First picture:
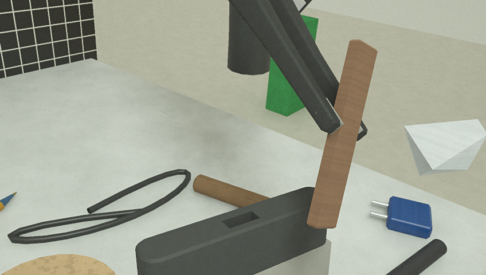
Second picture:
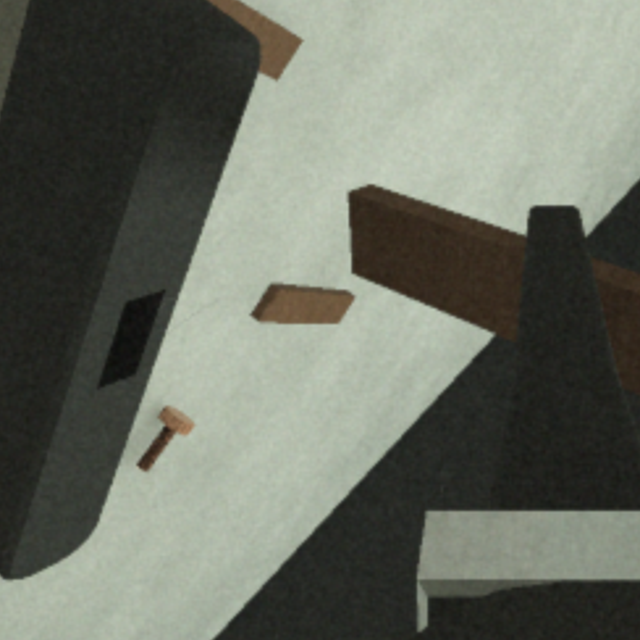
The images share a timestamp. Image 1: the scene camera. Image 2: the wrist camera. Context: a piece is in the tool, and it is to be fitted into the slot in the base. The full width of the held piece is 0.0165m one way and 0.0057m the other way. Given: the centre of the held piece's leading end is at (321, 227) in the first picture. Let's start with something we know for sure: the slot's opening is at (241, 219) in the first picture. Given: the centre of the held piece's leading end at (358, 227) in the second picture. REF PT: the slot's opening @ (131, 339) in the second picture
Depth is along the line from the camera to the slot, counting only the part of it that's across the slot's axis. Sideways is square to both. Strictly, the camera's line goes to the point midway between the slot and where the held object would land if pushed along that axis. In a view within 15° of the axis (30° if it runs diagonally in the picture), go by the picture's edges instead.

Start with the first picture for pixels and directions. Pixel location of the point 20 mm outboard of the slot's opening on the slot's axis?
(241, 185)

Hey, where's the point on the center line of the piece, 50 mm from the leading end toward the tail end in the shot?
(345, 124)

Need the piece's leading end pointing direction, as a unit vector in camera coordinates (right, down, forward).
[-0.23, 0.97, 0.02]

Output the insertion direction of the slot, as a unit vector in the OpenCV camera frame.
[-0.01, 0.93, 0.37]

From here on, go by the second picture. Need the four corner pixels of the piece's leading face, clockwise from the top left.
(348, 193), (364, 188), (367, 260), (352, 266)

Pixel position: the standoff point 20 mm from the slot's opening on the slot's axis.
(207, 413)

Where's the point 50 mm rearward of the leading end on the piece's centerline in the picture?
(562, 304)

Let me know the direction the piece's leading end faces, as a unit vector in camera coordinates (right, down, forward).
[-0.75, -0.19, 0.63]

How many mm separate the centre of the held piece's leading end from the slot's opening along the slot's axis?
9.5 mm

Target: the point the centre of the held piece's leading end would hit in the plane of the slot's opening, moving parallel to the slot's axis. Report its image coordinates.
(324, 200)

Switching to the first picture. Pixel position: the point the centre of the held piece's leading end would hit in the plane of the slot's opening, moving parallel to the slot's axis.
(319, 243)

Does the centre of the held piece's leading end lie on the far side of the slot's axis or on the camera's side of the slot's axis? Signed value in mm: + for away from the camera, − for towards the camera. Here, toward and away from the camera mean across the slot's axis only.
-17.5

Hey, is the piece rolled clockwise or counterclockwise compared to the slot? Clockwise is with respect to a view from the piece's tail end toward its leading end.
counterclockwise

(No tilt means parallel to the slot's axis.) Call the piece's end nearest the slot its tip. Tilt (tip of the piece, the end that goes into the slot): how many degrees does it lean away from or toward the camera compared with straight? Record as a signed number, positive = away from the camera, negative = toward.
-22°
